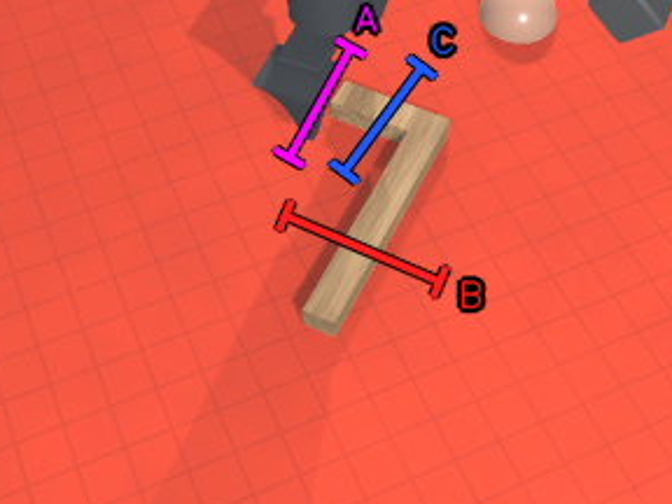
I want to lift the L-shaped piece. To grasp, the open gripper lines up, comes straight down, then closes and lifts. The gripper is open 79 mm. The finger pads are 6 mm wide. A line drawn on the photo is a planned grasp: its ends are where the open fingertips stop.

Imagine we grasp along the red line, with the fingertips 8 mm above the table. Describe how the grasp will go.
It's held firmly, and lifts cleanly.
